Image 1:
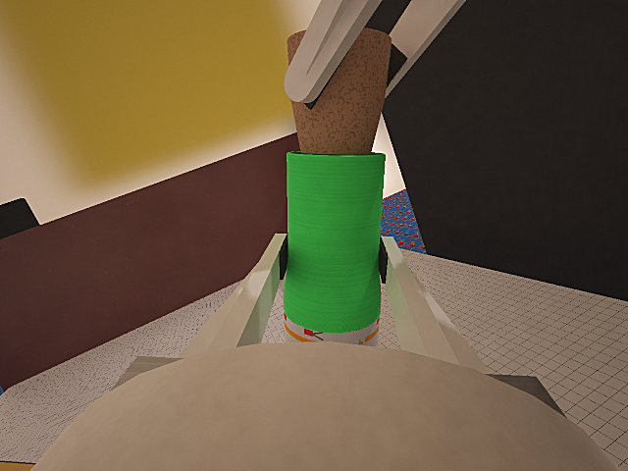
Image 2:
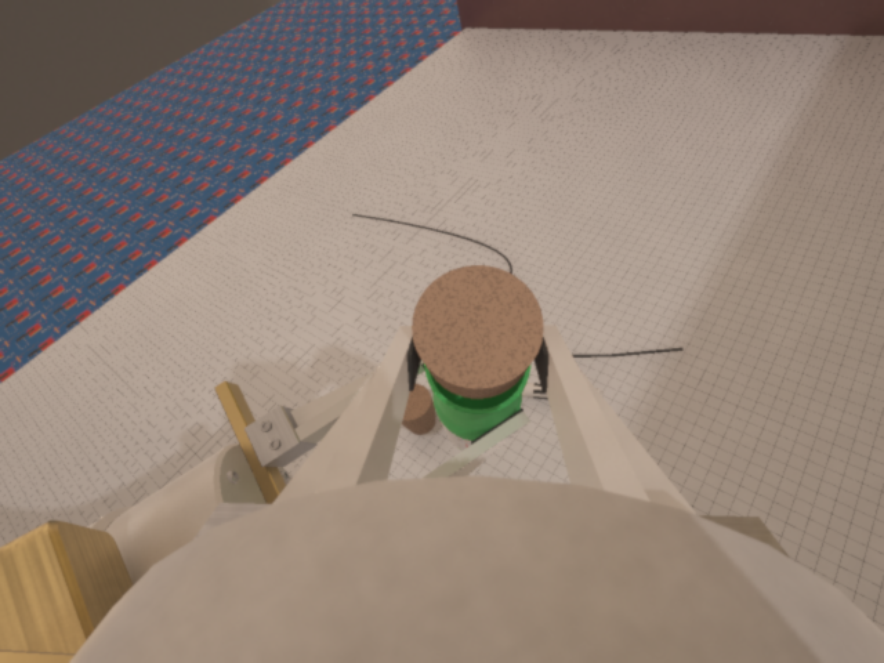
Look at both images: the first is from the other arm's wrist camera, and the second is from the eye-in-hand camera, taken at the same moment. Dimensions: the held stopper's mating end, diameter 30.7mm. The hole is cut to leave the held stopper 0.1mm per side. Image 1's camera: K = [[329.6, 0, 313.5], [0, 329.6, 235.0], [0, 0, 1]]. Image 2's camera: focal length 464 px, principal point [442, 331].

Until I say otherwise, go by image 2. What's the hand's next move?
It's lined up and straight, so slide it straight in.
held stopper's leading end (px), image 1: [335, 152]
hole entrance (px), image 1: [335, 152]
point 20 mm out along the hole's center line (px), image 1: [337, 89]
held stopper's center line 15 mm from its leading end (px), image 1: [337, 105]
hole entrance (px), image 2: [477, 360]
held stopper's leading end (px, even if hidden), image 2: [477, 360]
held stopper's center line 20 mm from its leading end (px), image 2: [477, 340]
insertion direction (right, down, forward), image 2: [0.07, 0.33, 0.94]
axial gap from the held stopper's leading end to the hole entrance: 0.2 mm
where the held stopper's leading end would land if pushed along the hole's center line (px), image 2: [477, 360]
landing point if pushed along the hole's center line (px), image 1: [335, 152]
